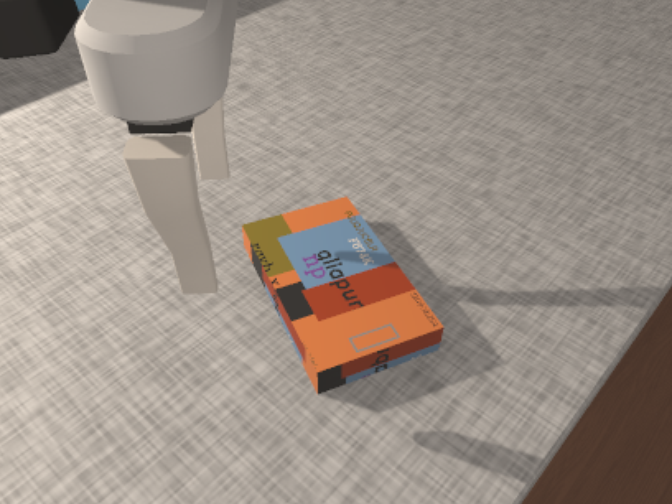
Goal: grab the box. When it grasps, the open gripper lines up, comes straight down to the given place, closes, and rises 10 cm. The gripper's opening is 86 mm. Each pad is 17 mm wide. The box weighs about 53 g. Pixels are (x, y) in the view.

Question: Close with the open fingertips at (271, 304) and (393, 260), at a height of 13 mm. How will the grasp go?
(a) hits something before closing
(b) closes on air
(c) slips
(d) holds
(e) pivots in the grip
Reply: d
